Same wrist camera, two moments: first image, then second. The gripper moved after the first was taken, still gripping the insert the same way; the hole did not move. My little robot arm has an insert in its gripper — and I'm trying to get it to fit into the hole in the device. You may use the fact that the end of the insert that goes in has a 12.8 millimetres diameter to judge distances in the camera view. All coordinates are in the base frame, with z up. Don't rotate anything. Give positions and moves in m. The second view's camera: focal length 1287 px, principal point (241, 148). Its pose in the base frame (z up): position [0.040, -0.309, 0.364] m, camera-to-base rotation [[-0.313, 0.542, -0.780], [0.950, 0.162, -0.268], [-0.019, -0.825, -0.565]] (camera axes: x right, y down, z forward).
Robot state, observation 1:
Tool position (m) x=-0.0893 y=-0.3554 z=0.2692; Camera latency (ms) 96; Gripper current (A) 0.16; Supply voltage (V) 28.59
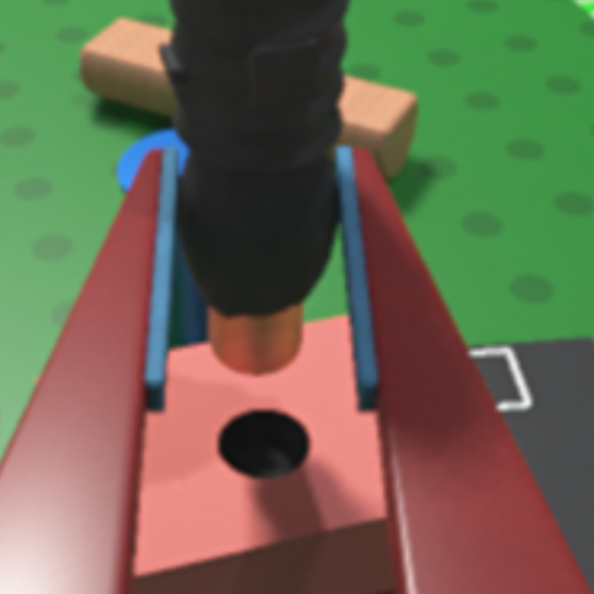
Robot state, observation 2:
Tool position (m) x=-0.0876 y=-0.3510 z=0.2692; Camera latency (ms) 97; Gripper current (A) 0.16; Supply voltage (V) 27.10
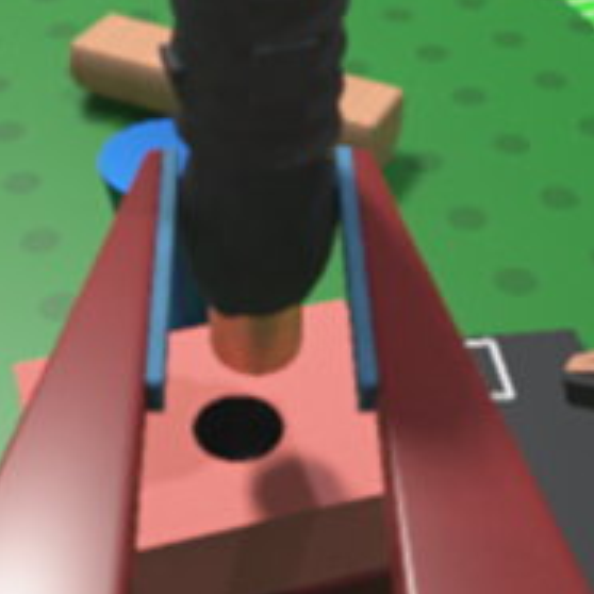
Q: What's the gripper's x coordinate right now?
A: -0.0876

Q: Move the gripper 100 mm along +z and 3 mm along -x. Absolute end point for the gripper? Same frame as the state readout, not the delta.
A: x=-0.0906 y=-0.3510 z=0.3692

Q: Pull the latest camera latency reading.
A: 97 ms
